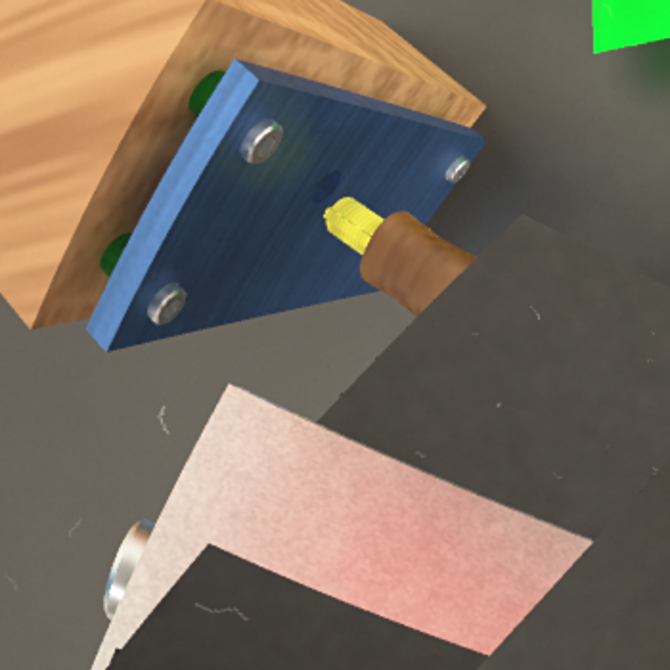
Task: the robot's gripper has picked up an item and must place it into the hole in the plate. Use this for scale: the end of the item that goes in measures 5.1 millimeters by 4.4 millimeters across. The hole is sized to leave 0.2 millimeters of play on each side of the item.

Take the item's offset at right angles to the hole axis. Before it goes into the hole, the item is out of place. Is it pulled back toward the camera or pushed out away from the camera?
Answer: Pulled back
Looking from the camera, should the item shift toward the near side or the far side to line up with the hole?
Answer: Far side
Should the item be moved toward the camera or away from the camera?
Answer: away from the camera
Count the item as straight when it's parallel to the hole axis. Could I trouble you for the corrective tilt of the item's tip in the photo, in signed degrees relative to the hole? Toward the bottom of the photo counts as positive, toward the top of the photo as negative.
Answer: -5.2°
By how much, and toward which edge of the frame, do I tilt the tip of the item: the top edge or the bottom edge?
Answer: 5.2° toward the top edge
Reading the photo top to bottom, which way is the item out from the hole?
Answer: Toward the bottom
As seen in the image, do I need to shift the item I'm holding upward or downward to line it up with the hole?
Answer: upward
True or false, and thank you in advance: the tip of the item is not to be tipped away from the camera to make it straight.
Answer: True
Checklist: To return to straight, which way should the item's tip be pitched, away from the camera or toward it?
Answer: The tip should be pitched 14.9° toward the camera.
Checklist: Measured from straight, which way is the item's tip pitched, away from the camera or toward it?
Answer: The tip is pitched 14.9° away from the camera.
